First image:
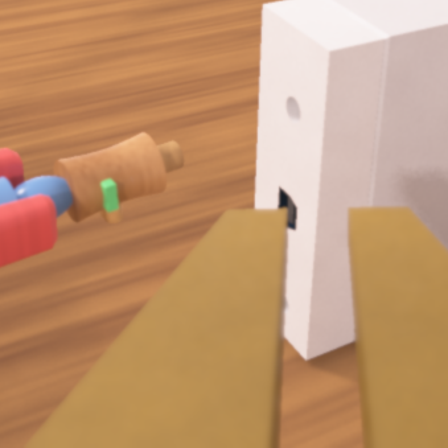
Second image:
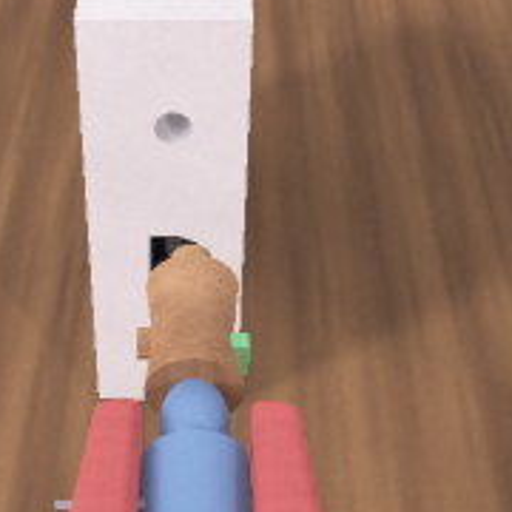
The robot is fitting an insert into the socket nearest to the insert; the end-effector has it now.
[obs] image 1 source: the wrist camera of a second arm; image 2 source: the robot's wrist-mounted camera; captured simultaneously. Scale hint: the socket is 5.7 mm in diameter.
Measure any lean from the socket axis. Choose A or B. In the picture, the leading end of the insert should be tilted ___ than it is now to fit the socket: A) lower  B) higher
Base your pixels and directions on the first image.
A
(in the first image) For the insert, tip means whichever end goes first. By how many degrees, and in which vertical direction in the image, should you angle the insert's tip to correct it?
3.8° down
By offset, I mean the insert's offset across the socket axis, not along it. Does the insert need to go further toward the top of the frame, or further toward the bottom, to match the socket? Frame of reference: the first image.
Further toward the top
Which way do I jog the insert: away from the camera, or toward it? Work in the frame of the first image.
away
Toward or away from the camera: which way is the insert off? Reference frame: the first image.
Toward the camera
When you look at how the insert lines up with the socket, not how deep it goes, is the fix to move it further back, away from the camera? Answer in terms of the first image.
Yes
